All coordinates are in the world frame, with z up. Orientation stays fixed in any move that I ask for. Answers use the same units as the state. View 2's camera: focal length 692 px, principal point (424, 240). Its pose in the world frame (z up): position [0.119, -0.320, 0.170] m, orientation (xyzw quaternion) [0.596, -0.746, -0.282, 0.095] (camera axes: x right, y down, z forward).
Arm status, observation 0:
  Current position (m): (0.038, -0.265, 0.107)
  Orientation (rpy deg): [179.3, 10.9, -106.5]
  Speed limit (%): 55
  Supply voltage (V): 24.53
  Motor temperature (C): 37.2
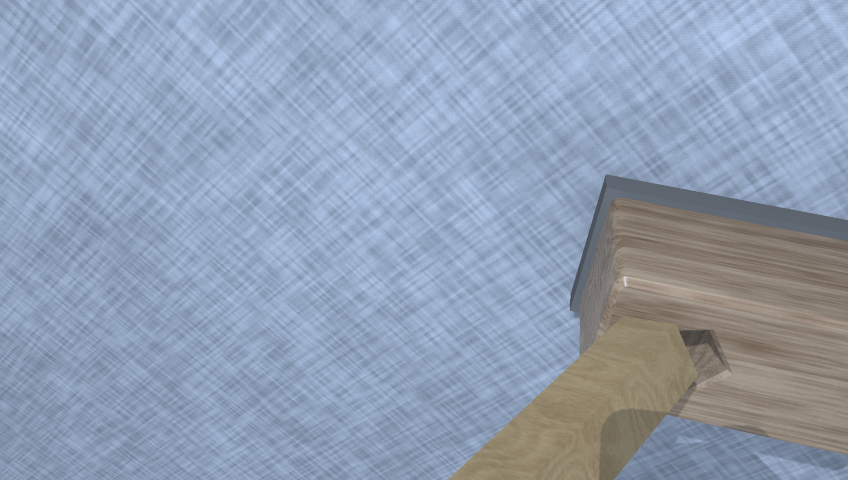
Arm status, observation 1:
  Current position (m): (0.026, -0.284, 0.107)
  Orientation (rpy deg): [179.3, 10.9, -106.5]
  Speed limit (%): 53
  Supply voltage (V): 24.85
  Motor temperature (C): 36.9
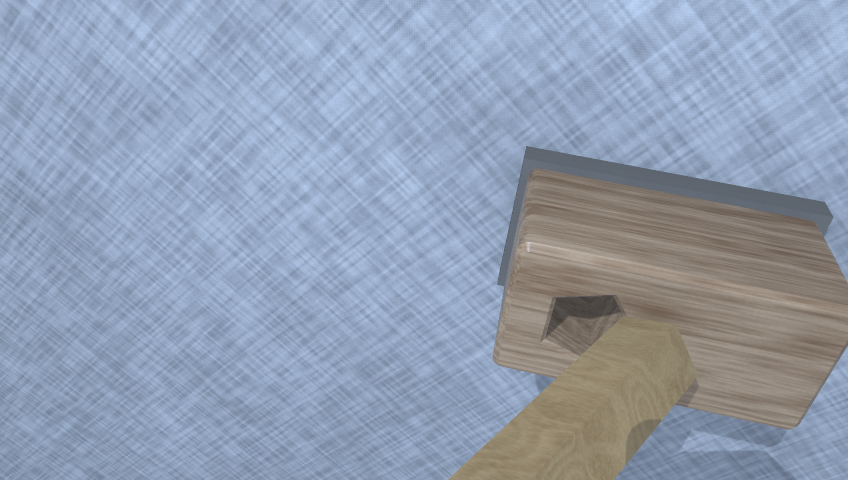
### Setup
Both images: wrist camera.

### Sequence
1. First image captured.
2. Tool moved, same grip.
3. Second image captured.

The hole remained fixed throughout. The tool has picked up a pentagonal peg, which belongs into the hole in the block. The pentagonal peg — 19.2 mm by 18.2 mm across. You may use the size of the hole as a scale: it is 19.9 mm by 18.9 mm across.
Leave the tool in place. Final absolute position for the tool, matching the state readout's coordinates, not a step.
(0.026, -0.284, 0.107)
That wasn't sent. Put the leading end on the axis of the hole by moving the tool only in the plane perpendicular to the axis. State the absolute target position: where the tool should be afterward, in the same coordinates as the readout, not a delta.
(0.029, -0.271, 0.107)
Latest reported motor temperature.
36.9 C
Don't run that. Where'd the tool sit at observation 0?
(0.038, -0.265, 0.107)
